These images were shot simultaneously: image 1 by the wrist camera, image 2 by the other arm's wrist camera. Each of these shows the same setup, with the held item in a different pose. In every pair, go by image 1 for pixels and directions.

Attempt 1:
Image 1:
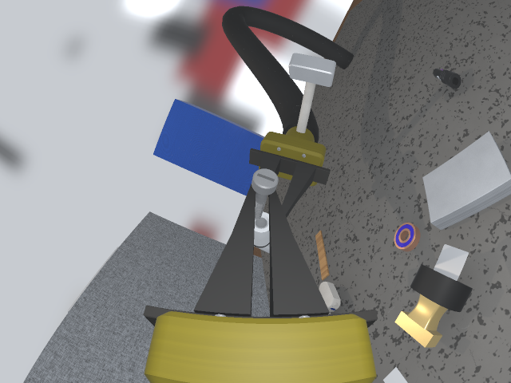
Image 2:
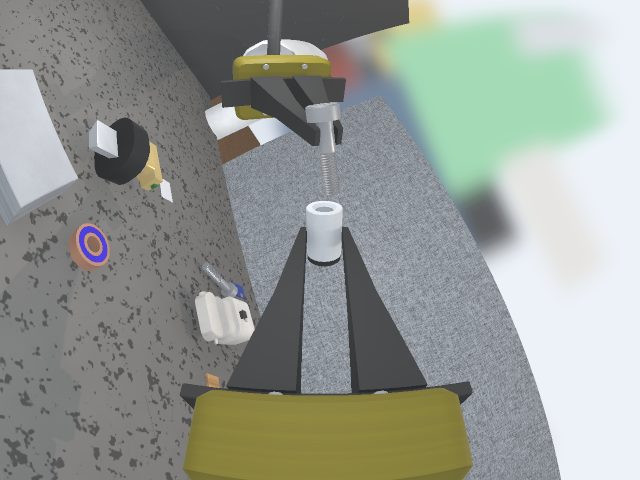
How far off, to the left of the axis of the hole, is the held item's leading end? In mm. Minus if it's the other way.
5
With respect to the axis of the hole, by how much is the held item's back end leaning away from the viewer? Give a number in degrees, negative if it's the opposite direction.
0
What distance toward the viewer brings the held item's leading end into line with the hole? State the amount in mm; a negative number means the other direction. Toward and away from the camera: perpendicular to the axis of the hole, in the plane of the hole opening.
1
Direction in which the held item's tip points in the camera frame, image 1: [-0.13, 0.59, 0.80]

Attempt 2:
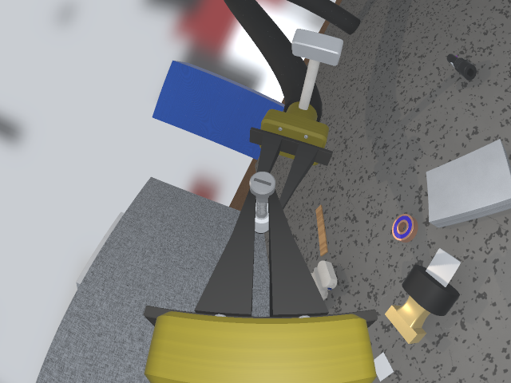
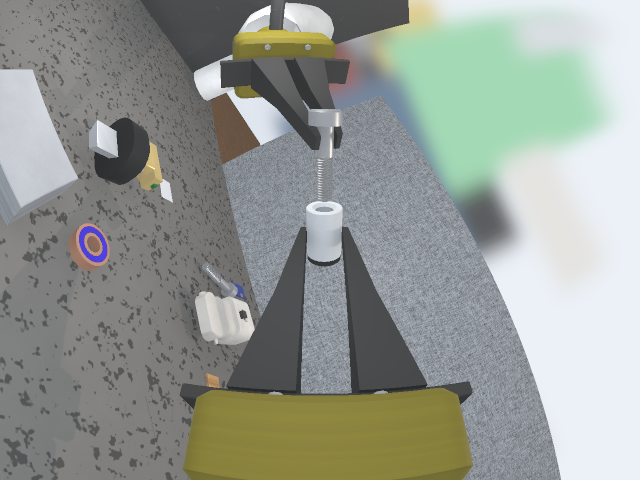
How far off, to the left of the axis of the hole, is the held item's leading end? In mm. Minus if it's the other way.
0
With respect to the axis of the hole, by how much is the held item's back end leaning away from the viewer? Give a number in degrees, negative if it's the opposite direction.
0
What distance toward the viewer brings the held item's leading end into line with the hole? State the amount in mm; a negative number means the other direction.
0
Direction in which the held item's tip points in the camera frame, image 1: [0.01, 0.44, 0.90]

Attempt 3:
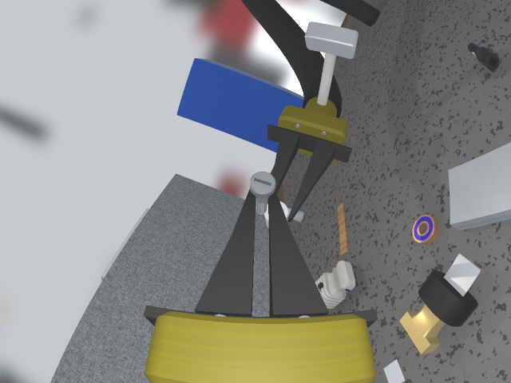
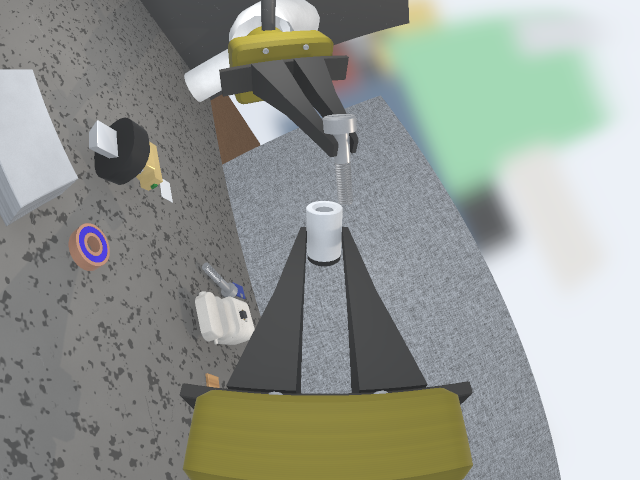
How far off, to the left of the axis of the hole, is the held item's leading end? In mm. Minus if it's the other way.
13
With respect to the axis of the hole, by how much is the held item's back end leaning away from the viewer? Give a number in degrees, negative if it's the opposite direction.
0
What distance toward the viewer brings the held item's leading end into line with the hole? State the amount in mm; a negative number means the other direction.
4
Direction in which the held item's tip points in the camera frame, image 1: [0.00, 0.44, 0.90]
